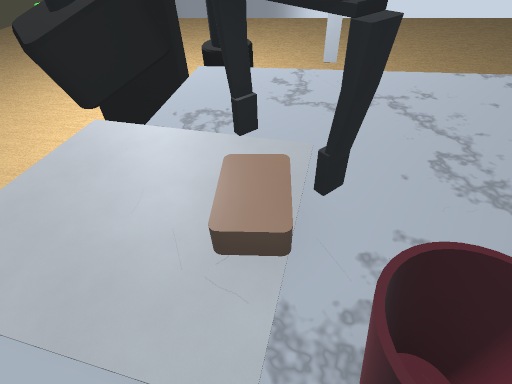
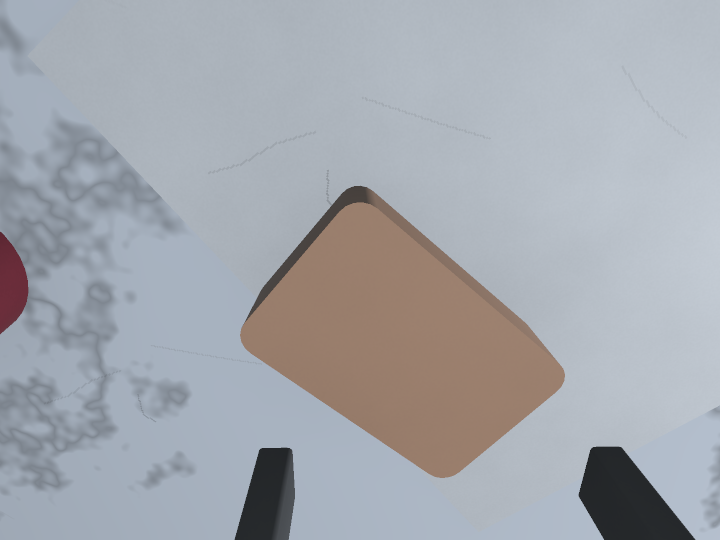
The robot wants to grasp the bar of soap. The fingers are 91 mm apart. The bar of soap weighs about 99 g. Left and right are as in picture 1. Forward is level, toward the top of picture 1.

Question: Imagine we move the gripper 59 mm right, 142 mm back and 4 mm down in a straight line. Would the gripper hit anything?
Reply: Yes
